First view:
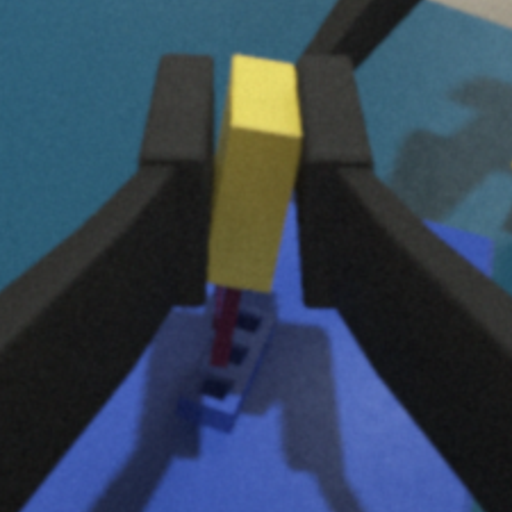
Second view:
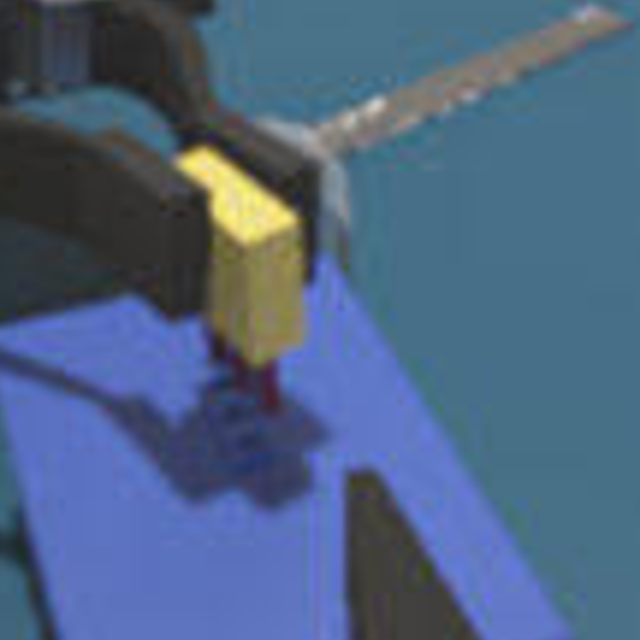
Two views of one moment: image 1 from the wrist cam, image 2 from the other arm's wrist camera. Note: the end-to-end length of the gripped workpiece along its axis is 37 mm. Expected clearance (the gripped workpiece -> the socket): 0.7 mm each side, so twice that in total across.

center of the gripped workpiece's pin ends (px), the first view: [219, 326]
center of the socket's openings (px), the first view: [231, 352]
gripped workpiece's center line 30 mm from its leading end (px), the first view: [256, 139]
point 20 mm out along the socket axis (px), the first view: [251, 234]
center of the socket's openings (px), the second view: [233, 409]
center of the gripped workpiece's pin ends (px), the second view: [243, 385]
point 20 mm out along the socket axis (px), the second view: [223, 310]
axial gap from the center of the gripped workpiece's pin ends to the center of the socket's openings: 4.1 mm
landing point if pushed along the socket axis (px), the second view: [245, 404]
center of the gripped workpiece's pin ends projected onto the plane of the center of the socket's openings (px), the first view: [216, 349]
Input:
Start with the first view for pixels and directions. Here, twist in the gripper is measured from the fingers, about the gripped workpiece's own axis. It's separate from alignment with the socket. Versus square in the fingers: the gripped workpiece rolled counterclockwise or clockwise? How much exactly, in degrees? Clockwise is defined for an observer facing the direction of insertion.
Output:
0°
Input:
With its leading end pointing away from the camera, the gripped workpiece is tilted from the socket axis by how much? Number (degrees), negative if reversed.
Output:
-2
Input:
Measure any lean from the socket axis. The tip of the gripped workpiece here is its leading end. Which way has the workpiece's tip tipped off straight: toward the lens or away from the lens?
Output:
Toward the lens, by 2°.
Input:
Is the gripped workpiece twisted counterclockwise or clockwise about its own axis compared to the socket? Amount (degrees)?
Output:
counterclockwise, 16°
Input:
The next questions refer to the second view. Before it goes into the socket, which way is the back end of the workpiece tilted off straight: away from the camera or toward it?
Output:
The back end is tilted 2° toward the camera.
